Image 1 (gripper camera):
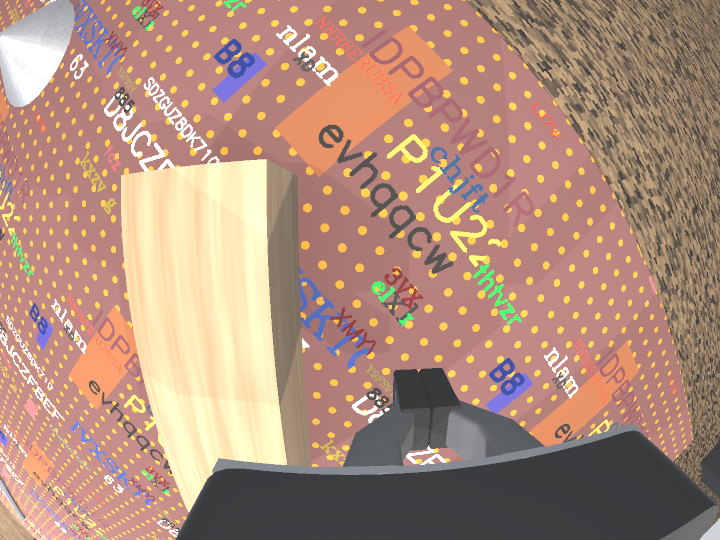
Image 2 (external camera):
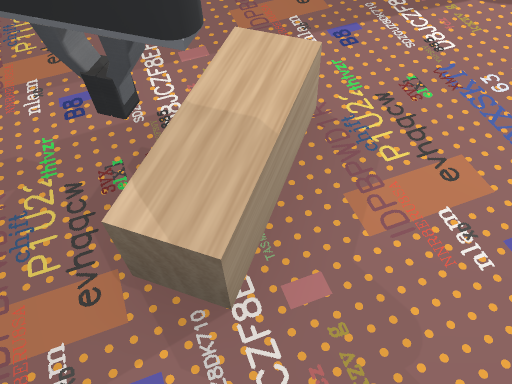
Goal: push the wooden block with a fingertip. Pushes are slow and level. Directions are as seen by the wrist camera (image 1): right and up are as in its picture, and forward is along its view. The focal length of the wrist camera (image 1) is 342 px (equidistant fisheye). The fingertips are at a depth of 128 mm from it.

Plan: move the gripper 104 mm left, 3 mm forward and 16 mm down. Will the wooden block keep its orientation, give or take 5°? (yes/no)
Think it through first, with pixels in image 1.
The push goes from (417, 387) to (180, 407).
In image 1, it goes mostly left.
The center of mass is at (228, 359).
The push's line passes below the center of mass.
Pushing left, below the center of mass, turns it clockwise.
Answer: no
